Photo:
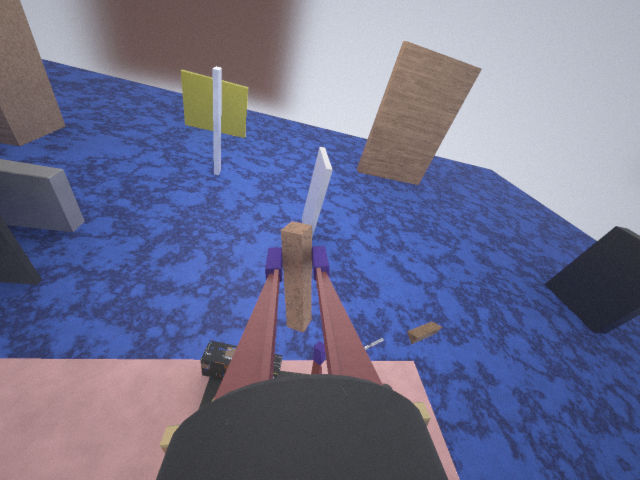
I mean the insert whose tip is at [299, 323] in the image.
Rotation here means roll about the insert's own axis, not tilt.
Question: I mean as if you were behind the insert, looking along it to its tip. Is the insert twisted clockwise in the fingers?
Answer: yes

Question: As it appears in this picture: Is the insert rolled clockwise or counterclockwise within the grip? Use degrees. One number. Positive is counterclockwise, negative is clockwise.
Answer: -28
